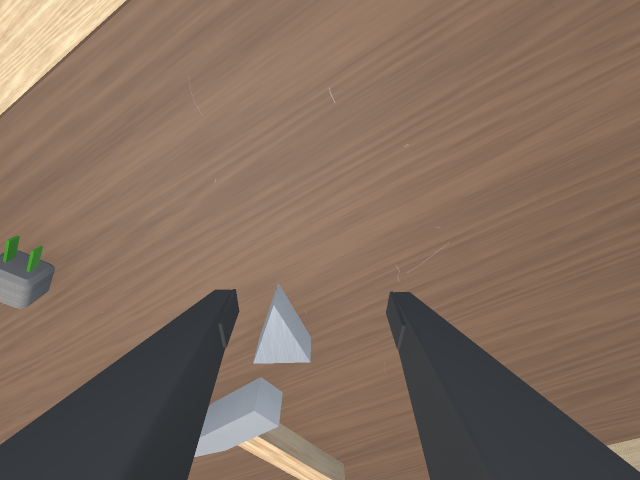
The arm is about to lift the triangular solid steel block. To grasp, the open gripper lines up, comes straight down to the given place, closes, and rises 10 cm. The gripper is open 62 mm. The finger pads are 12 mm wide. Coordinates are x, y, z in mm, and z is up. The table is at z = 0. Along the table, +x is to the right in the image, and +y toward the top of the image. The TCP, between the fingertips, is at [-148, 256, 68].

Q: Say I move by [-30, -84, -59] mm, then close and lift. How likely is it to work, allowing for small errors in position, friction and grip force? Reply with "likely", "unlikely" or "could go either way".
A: likely

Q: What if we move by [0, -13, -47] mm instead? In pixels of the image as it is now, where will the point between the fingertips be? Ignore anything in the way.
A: [314, 263]

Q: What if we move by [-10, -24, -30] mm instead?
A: [296, 296]
